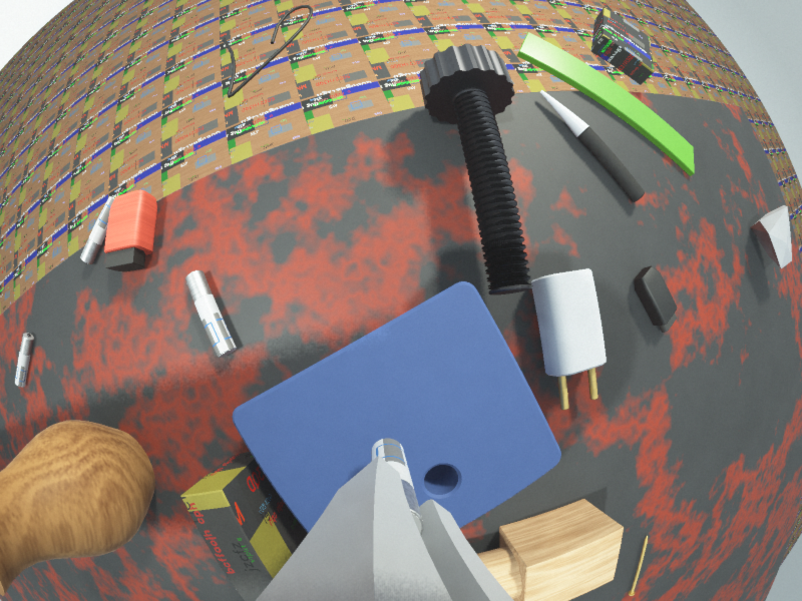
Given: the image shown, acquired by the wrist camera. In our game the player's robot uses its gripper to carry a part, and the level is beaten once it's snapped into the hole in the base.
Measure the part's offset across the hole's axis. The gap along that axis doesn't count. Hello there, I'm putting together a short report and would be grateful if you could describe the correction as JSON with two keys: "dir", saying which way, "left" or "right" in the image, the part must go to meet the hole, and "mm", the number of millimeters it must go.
{"dir": "right", "mm": 15.3}
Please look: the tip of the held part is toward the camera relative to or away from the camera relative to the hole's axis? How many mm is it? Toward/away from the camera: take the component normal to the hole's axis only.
22.5 mm toward
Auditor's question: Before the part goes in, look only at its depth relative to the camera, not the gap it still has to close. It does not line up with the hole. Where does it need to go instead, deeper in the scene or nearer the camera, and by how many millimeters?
Deeper in the scene, 22.5 mm
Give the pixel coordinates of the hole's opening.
[441, 481]
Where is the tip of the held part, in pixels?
[387, 452]
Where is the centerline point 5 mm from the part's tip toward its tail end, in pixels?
[388, 458]
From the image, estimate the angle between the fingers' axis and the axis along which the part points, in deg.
5
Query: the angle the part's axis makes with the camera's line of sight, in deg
22
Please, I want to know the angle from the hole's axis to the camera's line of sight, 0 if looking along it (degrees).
28
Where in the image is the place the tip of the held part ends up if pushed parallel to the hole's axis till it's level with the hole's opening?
[386, 440]
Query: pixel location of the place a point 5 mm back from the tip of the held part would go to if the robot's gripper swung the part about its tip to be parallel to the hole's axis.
[387, 458]
